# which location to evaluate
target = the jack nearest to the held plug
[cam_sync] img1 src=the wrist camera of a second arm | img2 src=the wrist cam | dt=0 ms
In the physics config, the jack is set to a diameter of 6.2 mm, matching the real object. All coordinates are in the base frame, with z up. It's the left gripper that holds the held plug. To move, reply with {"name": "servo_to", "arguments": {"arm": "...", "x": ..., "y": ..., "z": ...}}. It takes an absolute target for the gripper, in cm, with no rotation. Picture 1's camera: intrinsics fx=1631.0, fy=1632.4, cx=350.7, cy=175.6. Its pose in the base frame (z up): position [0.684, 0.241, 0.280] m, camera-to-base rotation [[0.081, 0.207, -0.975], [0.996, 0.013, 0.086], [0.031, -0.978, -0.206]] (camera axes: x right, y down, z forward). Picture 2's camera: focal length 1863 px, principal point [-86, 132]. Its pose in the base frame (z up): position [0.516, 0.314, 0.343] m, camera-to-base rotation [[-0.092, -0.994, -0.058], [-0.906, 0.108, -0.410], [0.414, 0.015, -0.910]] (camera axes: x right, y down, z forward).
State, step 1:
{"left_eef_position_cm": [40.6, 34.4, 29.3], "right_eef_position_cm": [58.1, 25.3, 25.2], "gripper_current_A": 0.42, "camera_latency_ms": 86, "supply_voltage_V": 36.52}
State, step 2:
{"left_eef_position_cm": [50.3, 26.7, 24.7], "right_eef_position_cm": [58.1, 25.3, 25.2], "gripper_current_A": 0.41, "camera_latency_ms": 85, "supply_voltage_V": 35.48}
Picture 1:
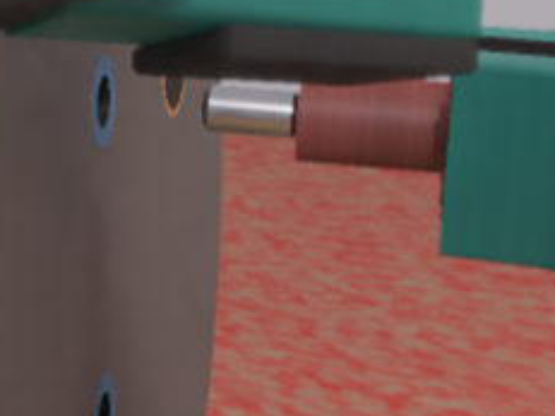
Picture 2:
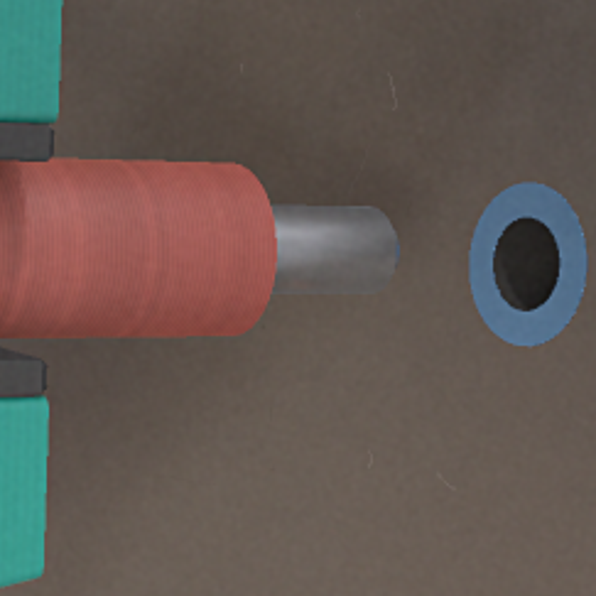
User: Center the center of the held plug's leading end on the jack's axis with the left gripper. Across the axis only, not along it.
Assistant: {"name": "servo_to", "arguments": {"arm": "left", "x": 50.3, "y": 26.7, "z": 24.7}}

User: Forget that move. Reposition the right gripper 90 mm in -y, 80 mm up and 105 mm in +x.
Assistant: {"name": "servo_to", "arguments": {"arm": "right", "x": 68.6, "y": 16.3, "z": 33.2}}

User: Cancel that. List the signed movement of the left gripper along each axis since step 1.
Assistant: [9.7, -7.7, -4.6]
